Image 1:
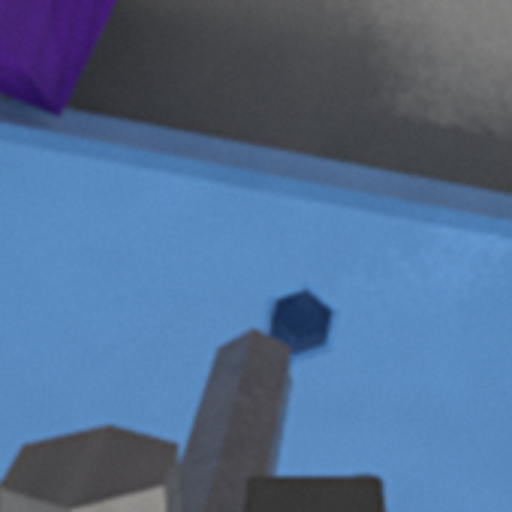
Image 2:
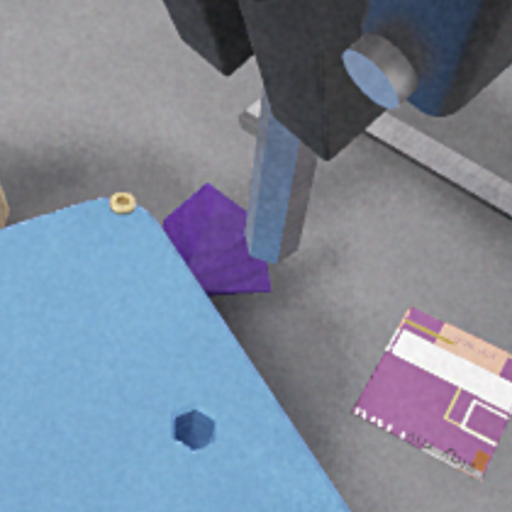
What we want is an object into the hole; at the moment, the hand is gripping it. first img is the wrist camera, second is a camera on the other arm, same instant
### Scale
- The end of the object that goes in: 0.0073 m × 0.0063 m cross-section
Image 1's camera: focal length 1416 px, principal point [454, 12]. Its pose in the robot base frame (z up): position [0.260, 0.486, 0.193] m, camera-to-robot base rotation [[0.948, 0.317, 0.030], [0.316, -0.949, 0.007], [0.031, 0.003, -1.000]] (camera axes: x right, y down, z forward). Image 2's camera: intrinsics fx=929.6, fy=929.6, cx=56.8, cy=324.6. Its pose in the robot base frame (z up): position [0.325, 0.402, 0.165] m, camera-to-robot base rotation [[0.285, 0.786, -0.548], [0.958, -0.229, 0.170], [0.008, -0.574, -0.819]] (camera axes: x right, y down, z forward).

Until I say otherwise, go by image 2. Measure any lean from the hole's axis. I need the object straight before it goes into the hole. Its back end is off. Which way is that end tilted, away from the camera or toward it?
Toward the camera.
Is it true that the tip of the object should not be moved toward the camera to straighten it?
No
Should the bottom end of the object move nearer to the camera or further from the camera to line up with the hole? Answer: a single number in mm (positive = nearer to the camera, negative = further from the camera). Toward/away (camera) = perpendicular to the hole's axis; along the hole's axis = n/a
5
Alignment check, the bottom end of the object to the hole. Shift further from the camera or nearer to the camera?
Nearer
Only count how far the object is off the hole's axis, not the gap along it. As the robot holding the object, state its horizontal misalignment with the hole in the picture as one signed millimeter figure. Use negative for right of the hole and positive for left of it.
-3 mm
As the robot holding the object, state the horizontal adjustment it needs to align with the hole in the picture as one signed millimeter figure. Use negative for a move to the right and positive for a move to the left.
+3 mm
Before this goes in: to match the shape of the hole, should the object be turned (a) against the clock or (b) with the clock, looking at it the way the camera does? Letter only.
b
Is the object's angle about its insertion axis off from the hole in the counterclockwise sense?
Yes.
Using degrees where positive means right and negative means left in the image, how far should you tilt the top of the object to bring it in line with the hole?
4°
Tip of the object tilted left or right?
Right
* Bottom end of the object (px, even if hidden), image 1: [254, 365]
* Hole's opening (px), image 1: [300, 323]
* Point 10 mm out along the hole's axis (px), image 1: [292, 344]
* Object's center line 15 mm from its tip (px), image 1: [235, 444]
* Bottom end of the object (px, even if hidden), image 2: [271, 243]
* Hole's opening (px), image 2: [195, 427]
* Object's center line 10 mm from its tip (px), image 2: [278, 197]
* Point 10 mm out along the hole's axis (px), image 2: [204, 396]
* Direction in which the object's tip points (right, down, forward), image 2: [0.10, 0.49, 0.86]
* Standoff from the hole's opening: 43 mm
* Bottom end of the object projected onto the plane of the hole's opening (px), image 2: [221, 407]
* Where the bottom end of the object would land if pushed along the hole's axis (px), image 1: [295, 272]
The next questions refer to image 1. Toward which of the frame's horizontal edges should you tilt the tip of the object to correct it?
Toward the bottom edge
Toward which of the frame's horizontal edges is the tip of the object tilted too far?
Toward the top edge
